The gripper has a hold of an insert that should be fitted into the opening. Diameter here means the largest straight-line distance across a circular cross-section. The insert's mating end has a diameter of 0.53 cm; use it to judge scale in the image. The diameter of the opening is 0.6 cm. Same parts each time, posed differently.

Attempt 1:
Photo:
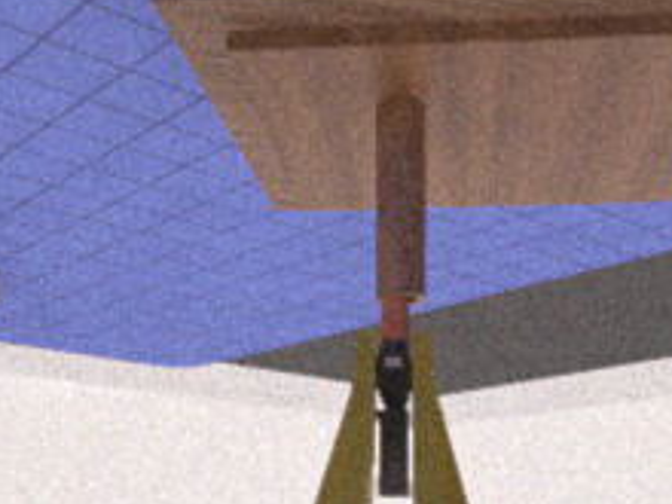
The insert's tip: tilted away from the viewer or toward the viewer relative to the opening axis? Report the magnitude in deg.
0°
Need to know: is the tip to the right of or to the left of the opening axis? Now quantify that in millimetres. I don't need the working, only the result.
Left, 1.0 mm
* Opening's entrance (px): x=400, y=300
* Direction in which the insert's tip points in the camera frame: [0.00, -0.97, 0.26]

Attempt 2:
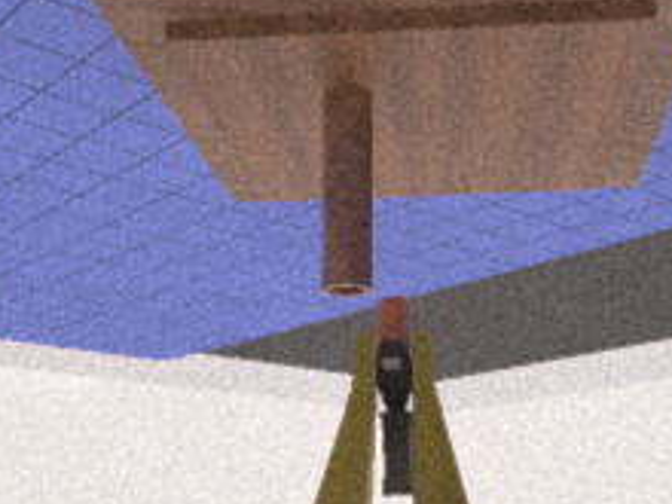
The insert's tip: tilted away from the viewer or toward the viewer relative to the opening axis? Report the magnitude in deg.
Toward, 1°
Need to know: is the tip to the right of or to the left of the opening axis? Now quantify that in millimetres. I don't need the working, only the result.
Right, 7.8 mm
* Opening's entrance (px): x=347, y=291
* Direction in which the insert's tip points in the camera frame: [-0.04, -0.97, 0.22]

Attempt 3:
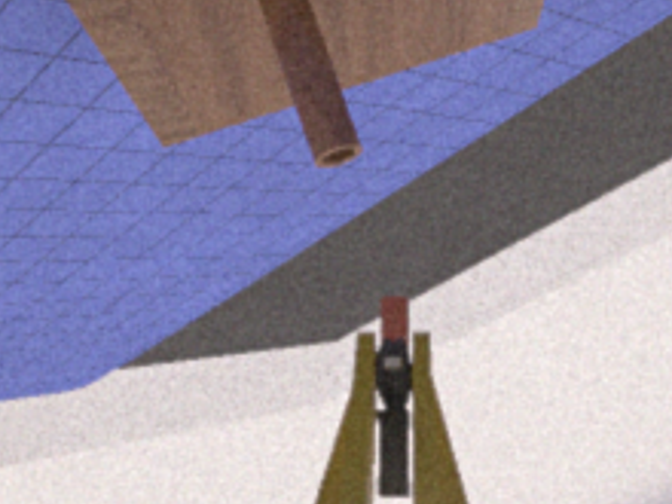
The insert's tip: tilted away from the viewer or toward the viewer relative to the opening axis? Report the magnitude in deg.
Away, 4°
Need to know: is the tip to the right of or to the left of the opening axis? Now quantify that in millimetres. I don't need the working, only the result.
Right, 1.0 mm
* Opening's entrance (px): x=338, y=156
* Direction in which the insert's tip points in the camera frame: [0.00, -0.97, 0.26]

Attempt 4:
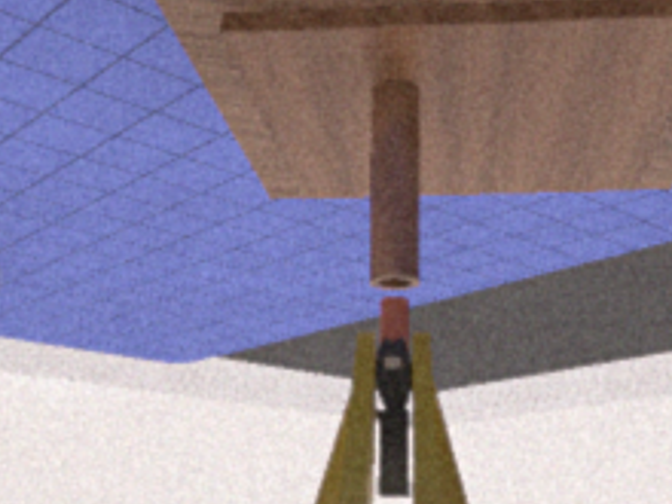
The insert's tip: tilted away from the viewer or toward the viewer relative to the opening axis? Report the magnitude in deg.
0°
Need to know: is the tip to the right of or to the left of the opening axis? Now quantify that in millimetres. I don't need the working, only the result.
0.0 mm
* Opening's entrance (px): x=394, y=283
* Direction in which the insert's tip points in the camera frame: [0.00, -0.97, 0.26]

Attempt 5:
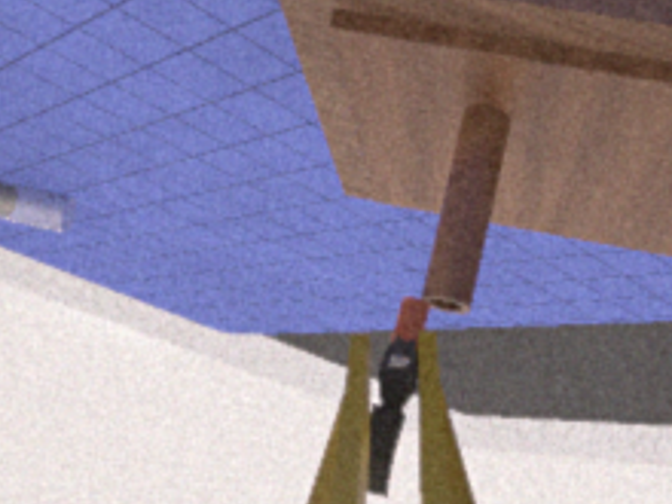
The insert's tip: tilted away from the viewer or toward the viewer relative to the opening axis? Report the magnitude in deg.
0°
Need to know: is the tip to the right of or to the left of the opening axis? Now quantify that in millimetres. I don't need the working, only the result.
Left, 5.2 mm
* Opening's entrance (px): x=445, y=305
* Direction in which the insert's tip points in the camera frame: [0.23, -0.94, 0.27]

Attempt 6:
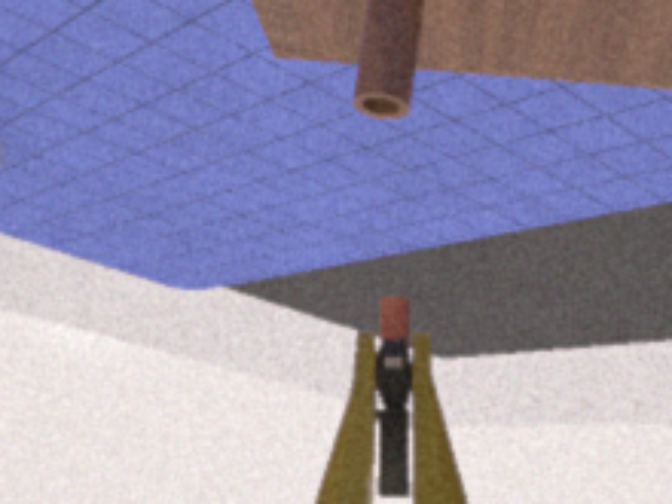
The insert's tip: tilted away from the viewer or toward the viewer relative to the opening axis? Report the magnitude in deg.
Away, 1°
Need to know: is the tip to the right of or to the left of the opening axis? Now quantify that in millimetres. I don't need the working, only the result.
Right, 6.7 mm
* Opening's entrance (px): x=381, y=106
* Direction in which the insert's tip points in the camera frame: [0.00, -0.97, 0.26]

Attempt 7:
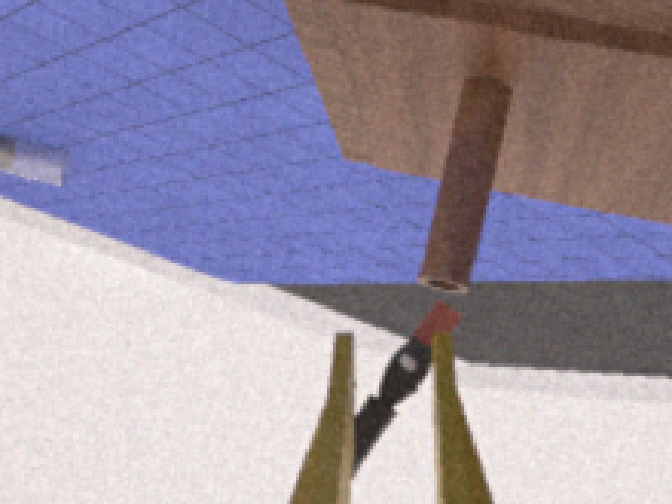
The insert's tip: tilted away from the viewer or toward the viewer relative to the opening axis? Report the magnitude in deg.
Toward, 5°
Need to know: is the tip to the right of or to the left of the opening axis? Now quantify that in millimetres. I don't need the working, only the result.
Right, 2.0 mm
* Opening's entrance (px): x=443, y=285
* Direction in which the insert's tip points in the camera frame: [0.56, -0.82, 0.09]

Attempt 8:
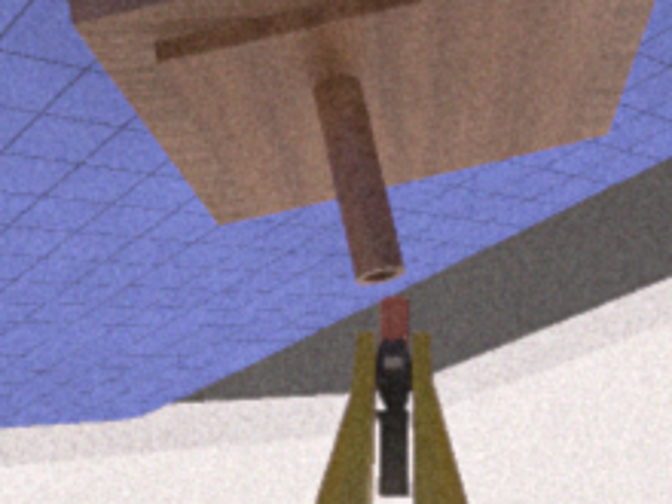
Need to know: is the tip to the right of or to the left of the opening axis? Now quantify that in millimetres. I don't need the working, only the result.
Right, 1.5 mm
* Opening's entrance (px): x=380, y=276
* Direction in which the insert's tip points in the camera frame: [0.00, -0.97, 0.26]
